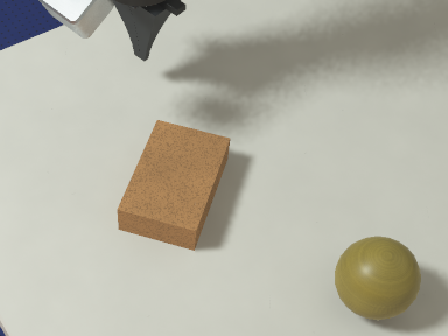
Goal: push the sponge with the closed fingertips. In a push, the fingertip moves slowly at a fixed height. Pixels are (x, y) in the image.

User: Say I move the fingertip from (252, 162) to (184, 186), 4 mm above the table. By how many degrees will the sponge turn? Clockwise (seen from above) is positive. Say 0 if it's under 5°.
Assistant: -24
